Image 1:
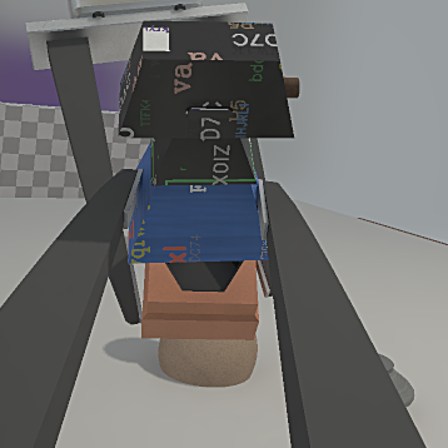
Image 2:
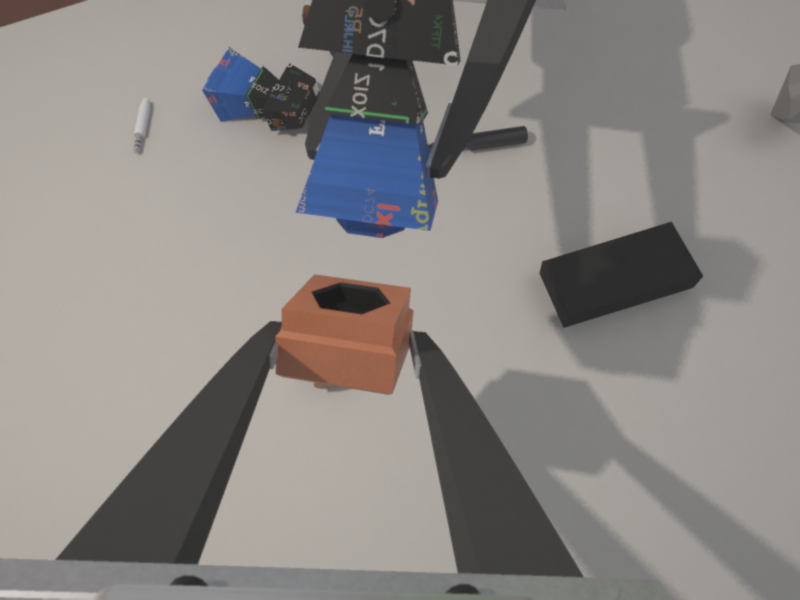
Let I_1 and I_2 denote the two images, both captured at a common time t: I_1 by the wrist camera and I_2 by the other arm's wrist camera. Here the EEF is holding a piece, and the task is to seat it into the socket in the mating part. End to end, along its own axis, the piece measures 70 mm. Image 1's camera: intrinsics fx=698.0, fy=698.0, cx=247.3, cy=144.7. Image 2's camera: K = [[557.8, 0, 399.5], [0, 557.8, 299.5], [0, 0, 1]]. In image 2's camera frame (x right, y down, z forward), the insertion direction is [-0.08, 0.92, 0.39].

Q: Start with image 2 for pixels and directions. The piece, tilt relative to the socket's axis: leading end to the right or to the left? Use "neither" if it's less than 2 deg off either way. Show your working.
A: Leading end at (370, 225)
50 mm back along its center line: (383, 50)
If it were straight, that would be at (380, 50)
The difference has a component of 2.5 px to the right
At about 3.67 px/mm, that's 2.5 / 3.67 = 0.7 mm
Its rear end leans asin(0.7 / 50) = 1° that way, so its leading end points to the left
So: neither
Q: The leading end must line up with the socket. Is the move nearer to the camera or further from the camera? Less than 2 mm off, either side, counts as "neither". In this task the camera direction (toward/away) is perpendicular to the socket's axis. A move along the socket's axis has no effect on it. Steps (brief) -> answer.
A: Image 2: leading end at (370, 225), socket at (350, 297)
Image 1: leading end at (196, 232), socket at (203, 259)
Let g be the gap along the axis, d the offset away from image 2's camera, and s the offset to the right in image 2
s ≈ 5.0 mm
In image 2 it looks 22.5 mm out along the axis: 0.92 g + 0.39 d - 0.01 s = 22.5
In image 1 it looks 7.7 mm out along the axis: 0.53 g - 0.79 d - 0.3 s = 7.7
Solving: g = 22.9 mm, d = 3.7 mm
So: nearer
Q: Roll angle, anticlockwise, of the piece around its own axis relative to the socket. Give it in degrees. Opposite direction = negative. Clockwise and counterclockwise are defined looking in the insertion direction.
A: 3
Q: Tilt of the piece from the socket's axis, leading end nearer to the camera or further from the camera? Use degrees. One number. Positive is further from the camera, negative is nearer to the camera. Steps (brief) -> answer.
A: If it were straight, the piece would be seen about 74° from end-on
It's seen about 70° from end-on
Its rear end leans 74 - 70 = 4° nearer to the camera, so its leading end points further from the camera
So: 4
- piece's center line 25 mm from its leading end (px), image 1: (200, 175)
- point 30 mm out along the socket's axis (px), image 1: (211, 205)
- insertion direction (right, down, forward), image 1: [-0.13, 0.65, 0.75]
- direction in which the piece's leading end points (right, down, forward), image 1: [-0.10, 0.70, 0.71]
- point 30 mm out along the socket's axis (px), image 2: (355, 205)
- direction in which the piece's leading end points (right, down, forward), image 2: [-0.09, 0.89, 0.45]
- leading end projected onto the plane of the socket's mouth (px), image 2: (366, 293)
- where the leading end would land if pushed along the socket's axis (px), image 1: (190, 272)
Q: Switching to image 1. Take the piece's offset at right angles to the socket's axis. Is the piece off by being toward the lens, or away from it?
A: Toward the lens, 5.1 mm.
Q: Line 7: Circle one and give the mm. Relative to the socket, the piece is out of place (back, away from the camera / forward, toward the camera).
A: Forward, toward the camera, 5.1 mm
